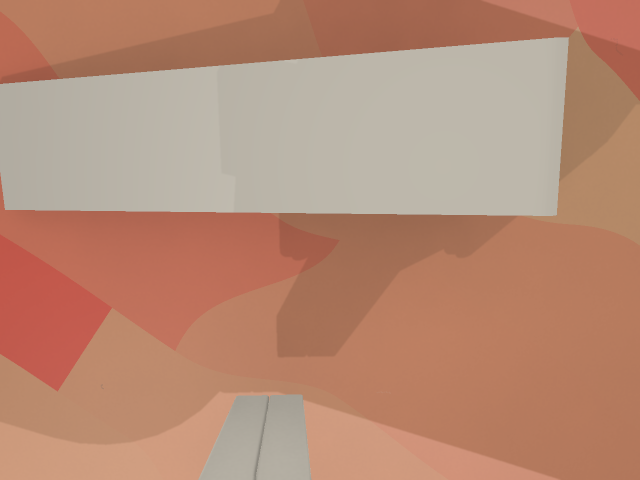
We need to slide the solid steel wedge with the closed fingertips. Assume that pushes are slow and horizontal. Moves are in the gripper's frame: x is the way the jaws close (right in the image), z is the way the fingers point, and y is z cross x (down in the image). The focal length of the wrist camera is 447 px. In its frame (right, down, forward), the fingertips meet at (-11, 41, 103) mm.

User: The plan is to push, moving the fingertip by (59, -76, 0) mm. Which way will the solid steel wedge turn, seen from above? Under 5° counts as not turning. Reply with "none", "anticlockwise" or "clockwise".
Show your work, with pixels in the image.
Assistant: The push goes from (269, 418) to (549, 69).
In the image, it goes mostly up.
The center of mass is at (312, 141).
The push's line passes right of the center of mass.
Pushing up, right of the center of mass, turns it counterclockwise.
Answer: anticlockwise

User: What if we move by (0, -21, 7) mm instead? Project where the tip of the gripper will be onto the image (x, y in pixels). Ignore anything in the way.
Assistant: (270, 322)

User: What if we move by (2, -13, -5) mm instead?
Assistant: (273, 376)

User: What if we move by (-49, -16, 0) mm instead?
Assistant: (44, 357)

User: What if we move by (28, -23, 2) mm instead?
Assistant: (394, 316)

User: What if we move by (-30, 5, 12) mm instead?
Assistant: (158, 411)
